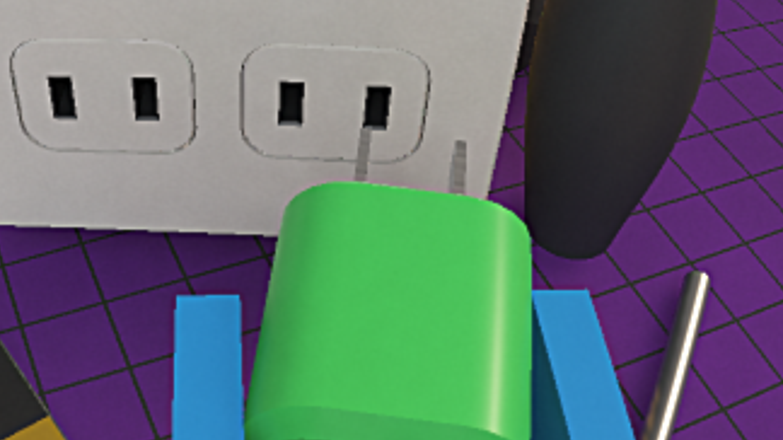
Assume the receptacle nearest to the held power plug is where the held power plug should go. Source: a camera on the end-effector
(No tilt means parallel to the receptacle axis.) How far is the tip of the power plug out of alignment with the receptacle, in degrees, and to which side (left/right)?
6 degrees, right

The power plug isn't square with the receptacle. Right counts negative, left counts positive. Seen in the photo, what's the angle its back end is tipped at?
6°

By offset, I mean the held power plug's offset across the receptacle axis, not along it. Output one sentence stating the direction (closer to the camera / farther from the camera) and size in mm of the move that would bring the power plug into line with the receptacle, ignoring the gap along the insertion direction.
Move it 4 mm farther from the camera.

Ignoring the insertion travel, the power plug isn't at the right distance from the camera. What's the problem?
It's too close to the camera.

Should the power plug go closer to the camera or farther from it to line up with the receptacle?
Farther

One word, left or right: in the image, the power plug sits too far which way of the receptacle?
right

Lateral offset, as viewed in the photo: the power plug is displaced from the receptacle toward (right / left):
Right

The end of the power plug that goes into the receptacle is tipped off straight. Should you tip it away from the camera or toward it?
away

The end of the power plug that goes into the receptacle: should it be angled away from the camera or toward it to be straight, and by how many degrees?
Away from the camera, 3°

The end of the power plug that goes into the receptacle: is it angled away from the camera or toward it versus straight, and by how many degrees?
Toward the camera, 3°
